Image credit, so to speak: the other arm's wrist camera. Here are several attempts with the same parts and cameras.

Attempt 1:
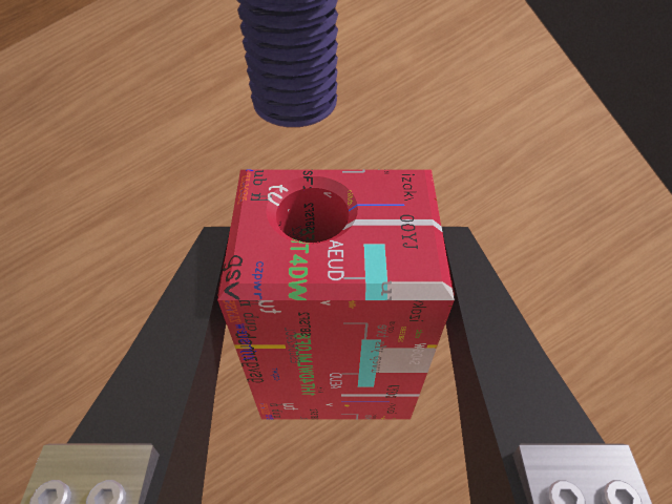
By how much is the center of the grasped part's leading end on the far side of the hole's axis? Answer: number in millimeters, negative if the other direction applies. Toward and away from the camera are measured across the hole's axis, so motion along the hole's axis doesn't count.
0.3

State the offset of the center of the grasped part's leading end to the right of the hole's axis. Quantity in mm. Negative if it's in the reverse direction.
-2.0

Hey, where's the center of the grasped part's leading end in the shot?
[295, 103]

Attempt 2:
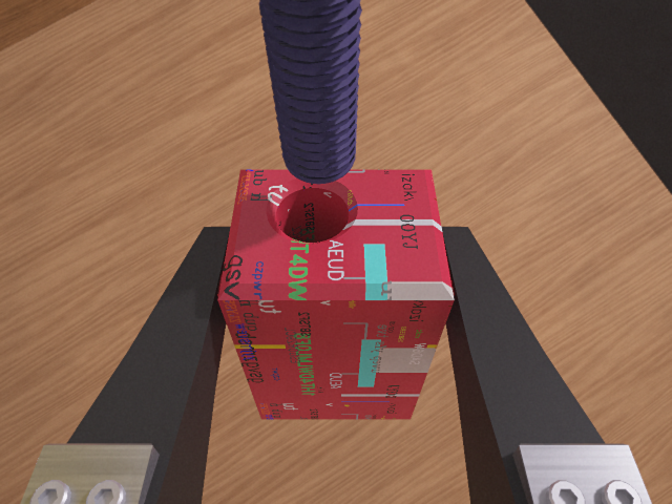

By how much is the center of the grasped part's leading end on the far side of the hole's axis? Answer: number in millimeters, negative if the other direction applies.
3.4

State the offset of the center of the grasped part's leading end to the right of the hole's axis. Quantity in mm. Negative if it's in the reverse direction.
2.2

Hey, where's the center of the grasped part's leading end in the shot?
[319, 157]

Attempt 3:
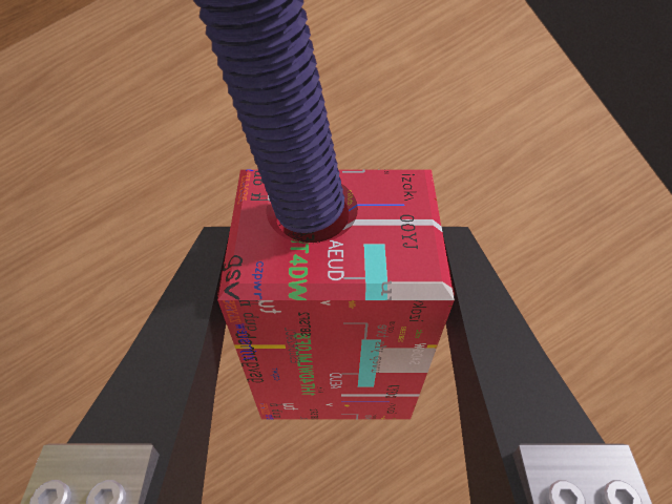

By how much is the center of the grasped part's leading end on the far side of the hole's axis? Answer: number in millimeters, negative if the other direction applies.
-2.9

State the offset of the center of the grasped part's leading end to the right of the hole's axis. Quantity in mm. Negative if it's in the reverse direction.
-0.4

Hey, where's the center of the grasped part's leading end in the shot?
[310, 207]

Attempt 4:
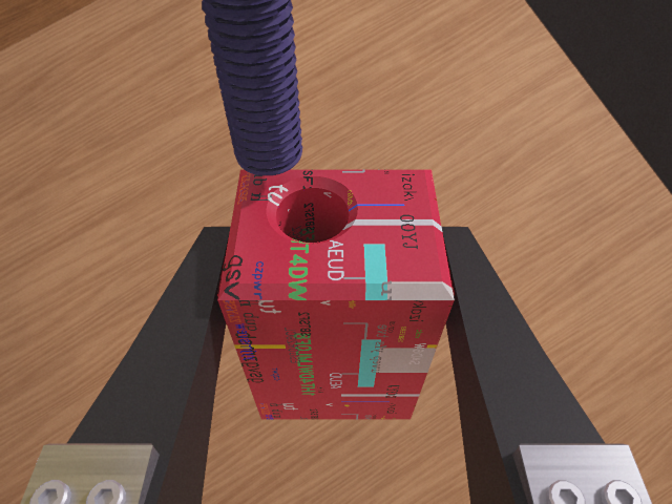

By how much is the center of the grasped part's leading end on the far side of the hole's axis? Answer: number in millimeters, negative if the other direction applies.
11.7

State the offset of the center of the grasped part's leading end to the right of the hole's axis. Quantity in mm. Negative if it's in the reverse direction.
-8.6

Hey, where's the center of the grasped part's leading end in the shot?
[269, 153]

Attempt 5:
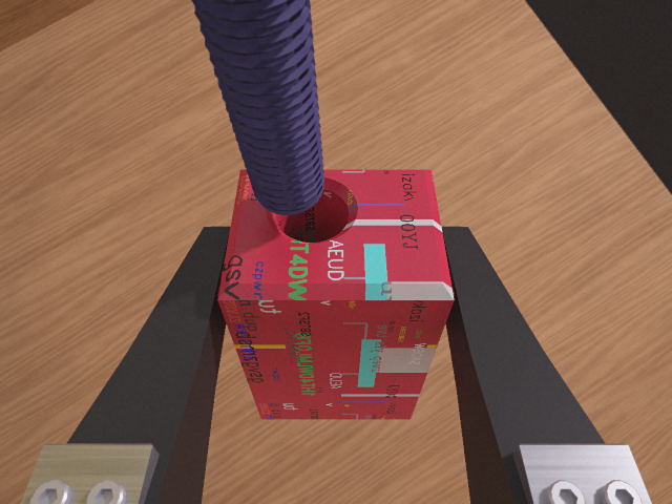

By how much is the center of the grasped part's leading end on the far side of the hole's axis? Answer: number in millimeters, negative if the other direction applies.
0.6

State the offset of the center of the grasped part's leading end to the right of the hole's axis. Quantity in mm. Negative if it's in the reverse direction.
-4.7

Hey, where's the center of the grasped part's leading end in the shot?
[289, 186]
